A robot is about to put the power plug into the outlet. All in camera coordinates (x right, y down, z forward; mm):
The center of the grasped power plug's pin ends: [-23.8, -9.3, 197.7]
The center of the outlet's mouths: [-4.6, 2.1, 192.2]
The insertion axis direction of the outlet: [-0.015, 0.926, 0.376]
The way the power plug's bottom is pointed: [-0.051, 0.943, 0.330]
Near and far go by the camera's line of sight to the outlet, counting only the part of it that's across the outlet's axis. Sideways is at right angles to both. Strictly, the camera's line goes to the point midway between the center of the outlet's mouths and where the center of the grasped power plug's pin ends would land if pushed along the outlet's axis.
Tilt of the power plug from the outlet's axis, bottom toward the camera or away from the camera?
Toward
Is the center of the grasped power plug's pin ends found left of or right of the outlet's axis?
Left
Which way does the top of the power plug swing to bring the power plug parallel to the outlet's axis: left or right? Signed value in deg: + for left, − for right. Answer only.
+2
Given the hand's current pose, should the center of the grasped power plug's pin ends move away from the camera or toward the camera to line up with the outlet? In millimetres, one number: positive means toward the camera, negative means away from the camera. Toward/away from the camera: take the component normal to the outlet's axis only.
+10.8
